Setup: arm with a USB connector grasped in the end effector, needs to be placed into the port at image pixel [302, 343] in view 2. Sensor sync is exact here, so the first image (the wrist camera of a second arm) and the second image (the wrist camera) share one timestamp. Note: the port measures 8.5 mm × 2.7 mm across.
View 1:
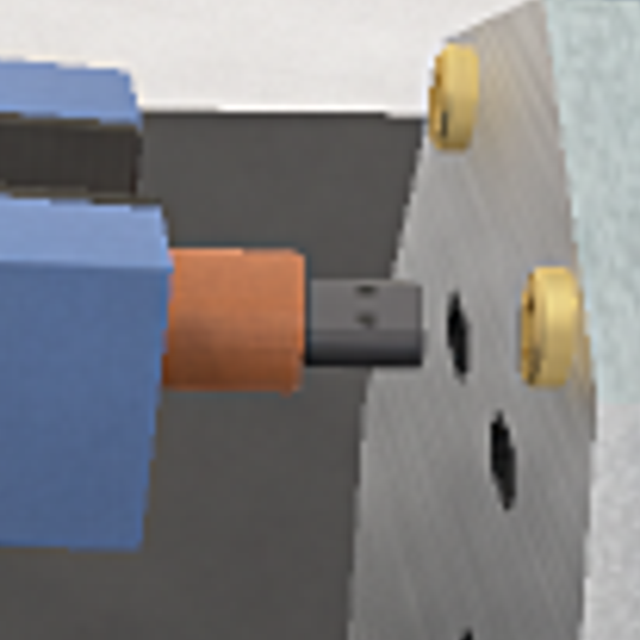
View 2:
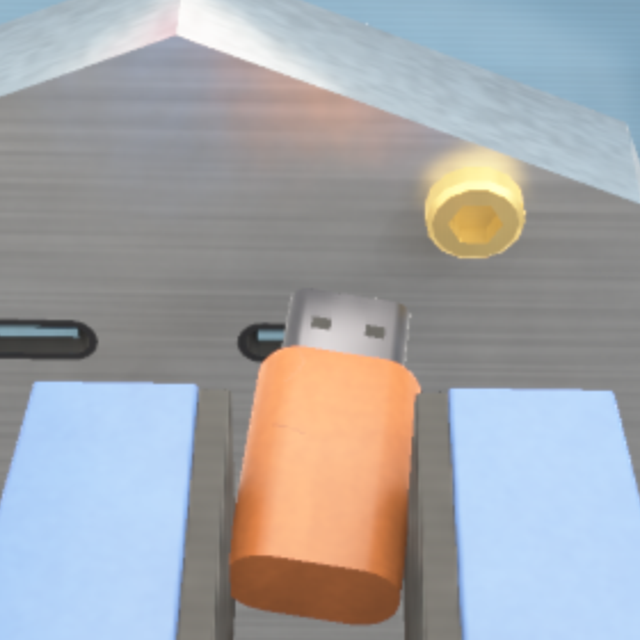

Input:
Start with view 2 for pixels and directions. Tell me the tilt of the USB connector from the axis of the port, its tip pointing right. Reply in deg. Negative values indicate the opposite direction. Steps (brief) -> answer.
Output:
Tip at x=350, y=305
20 mm back along its center line: x=319, y=536
If it were straight, that would be at x=350, y=519
The difference has a component of 30.7 px left
At about 16.34 px/mm, that's 30.7 / 16.34 = 1.9 mm
Its tail end leans asin(1.9 / 20) = 5° that way, so its tip points right
=> 5
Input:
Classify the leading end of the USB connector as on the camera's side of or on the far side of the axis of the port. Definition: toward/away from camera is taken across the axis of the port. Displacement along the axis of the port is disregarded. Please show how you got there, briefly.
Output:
View 2: tip at x=350, y=305, port at x=302, y=343
View 1: tip at x=422, y=325, port at x=503, y=460
Let g be the gap along the axis, d the offset away from view 2's camera, and s the offset to the right in view 2
s ≈ 3.4 mm
In view 2 it looks -2.7 mm out along the axis: 0.67 g + 0.74 d - 0.01 s = -2.7
In view 1 it looks 5.3 mm out along the axis: 0.98 g + 0.07 d - 0.17 s = 5.3
Solving: g = 6.7 mm, d = -9.7 mm
=> Camera's side
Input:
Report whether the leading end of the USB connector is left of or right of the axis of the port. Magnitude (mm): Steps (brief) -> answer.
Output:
Tip at x=350, y=305, port at x=302, y=343
Gap along the axis ≈ 6.6 mm
Pushed straight in, it lands at x=350, y=245
Its miss has a component of 46.5 px right
Scale that way ≈ 13.65 px/mm
Offset = 46.5 / 13.65 = 3.4 mm
=> Right, 3.4 mm
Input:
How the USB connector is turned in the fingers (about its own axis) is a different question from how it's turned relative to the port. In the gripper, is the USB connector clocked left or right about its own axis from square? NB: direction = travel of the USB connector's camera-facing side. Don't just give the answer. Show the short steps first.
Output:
Across its tip, its midline runs from x=291, y=295 to x=409, y=314
Square in the fingers, that would run from x=291, y=300 to x=409, y=310
So it's rolled about 6° right
=> Right
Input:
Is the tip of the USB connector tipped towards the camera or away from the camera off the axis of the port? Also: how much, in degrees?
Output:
Towards, 5°
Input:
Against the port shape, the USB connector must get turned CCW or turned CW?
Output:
CCW
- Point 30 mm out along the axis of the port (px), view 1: x=3, y=424
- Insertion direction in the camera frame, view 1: [0.99, 0.08, 0.12]
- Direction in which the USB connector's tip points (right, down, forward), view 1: [1.00, 0.03, 0.00]
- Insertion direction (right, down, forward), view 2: [0.02, -0.70, 0.72]
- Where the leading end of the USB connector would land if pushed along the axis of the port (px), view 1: x=533, y=333
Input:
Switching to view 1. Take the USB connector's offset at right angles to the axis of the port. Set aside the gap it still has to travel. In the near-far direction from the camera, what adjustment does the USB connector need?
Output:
Move it farther from the camera.
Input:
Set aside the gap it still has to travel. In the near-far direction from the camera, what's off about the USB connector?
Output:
It's too near the camera.
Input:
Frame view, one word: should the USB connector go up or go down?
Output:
down
